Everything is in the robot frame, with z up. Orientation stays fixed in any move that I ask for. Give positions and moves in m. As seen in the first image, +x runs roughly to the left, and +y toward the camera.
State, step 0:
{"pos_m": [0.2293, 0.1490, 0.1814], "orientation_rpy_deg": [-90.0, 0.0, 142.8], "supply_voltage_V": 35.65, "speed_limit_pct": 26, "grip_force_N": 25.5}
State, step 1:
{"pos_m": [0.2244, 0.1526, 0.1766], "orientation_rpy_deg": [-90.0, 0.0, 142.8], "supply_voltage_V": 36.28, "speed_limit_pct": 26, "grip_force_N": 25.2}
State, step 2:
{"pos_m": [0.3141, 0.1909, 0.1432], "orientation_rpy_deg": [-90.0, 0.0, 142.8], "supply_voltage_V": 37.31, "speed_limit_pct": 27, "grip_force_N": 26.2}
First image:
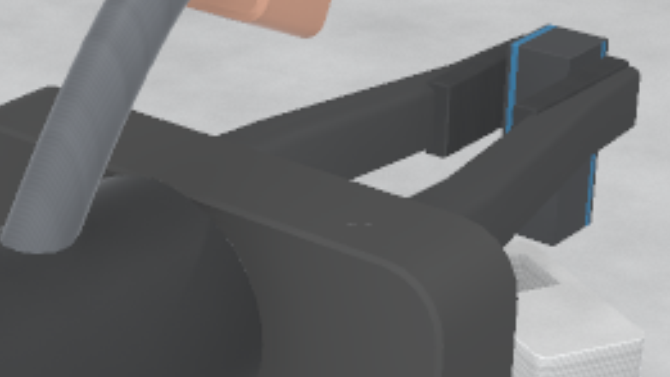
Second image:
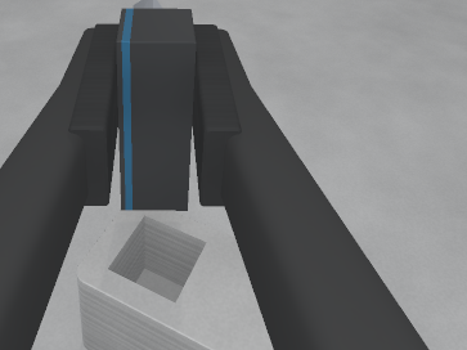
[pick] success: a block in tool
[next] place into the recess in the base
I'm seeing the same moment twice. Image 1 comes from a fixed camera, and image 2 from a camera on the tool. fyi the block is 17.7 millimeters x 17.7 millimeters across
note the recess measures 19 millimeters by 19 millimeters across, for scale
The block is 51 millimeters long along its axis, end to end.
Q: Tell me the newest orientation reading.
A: [-90.0, 0.0, 142.8]
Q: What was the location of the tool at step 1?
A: [0.2244, 0.1526, 0.1766]
